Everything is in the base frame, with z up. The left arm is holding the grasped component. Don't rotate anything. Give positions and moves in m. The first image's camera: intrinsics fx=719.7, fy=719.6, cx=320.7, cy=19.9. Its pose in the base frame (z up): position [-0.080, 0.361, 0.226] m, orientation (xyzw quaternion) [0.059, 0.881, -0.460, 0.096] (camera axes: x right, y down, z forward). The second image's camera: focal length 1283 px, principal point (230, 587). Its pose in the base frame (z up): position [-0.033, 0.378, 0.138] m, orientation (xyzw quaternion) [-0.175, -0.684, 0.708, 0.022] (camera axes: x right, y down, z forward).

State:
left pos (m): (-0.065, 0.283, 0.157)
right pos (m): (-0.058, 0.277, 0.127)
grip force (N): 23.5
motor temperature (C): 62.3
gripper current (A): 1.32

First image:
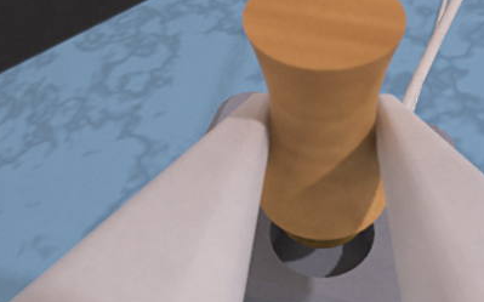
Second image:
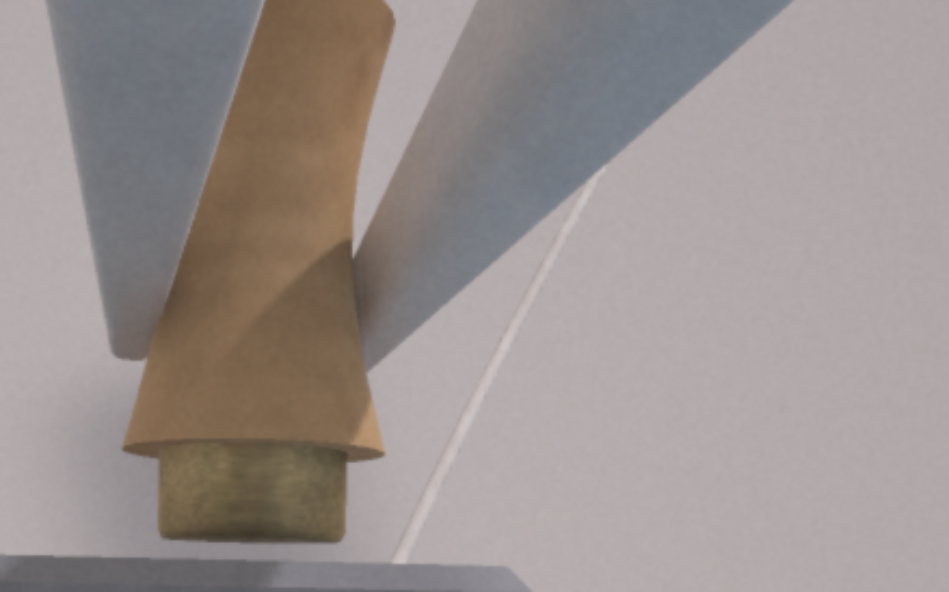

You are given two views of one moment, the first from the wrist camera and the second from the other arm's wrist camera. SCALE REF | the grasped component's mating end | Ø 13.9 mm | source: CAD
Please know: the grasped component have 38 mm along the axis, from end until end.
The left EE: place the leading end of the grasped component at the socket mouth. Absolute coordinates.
(-0.065, 0.285, 0.155)

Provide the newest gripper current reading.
1.32 A
